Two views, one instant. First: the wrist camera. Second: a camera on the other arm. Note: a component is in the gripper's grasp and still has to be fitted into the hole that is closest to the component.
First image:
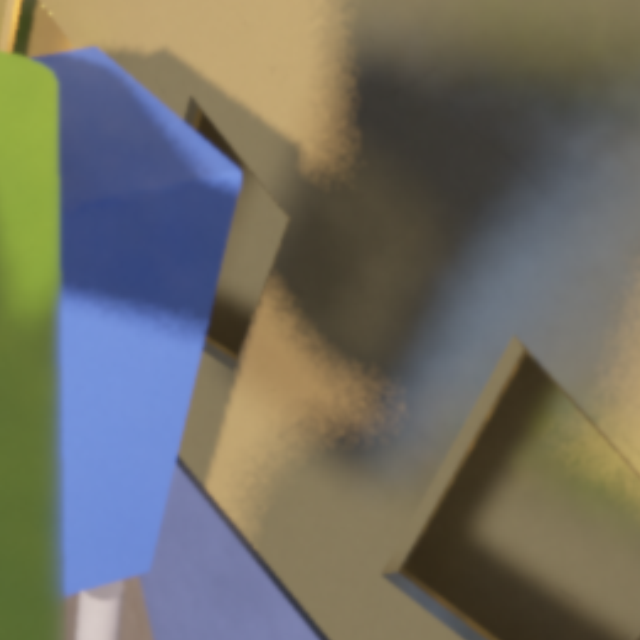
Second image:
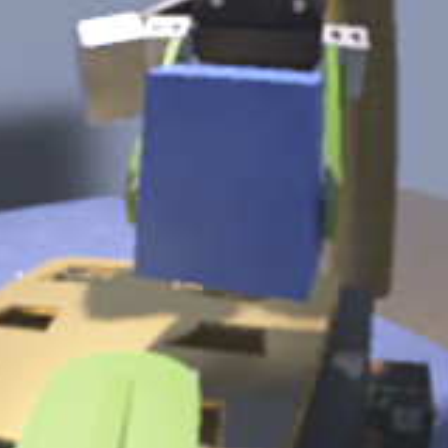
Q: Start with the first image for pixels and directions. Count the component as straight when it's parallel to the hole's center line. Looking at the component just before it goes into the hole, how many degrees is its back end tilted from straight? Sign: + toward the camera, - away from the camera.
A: -7°
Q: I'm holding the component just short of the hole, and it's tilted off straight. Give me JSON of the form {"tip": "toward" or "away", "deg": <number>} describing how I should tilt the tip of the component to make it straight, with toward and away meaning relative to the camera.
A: {"tip": "away", "deg": 7}
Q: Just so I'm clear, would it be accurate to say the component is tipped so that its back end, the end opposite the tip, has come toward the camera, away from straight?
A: No
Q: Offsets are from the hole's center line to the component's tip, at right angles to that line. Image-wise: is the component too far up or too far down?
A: Too far down
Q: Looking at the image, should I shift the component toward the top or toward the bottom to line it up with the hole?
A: Shift it toward the top of the image.
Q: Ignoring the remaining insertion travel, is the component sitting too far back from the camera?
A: No.
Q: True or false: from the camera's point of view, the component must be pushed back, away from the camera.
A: True
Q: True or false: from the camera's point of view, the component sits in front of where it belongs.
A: True
